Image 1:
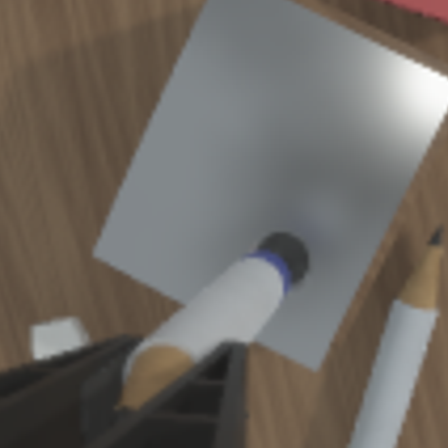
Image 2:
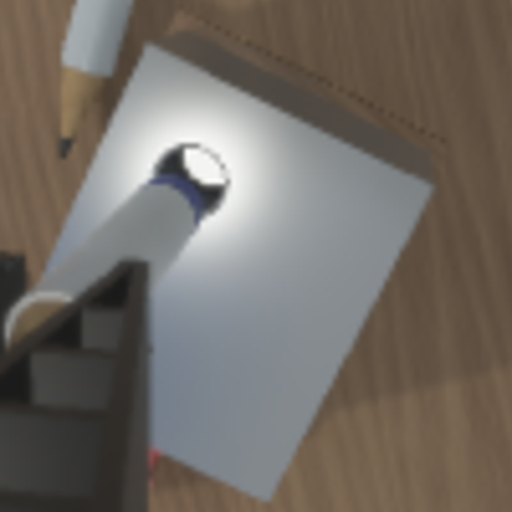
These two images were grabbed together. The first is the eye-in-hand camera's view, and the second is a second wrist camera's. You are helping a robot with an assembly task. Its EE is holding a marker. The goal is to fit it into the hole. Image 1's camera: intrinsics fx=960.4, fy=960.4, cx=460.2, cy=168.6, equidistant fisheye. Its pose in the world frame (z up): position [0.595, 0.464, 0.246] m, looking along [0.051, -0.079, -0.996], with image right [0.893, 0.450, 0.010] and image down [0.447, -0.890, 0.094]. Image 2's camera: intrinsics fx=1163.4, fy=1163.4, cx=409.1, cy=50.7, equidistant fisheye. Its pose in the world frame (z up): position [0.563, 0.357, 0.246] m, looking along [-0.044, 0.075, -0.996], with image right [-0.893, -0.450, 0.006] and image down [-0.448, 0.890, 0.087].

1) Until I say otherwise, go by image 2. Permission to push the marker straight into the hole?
Yes. It's lined up and straight, so push it straight in.
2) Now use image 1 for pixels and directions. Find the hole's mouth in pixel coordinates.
(281, 260)
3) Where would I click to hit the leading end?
(262, 278)
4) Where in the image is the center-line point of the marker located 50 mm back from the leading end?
(198, 345)
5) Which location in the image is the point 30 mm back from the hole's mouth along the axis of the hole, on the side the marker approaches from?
(253, 290)
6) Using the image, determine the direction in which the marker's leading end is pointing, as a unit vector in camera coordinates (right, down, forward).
[-0.01, -0.09, 1.00]
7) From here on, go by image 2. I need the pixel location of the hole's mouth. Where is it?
(189, 182)
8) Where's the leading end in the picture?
(169, 207)
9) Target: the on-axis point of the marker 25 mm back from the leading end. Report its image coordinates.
(136, 245)
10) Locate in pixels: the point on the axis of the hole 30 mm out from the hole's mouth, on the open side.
(155, 219)
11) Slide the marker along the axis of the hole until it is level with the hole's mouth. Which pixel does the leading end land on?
(191, 183)
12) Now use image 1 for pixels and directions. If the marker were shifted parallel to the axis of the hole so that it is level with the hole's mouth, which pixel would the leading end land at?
(279, 259)
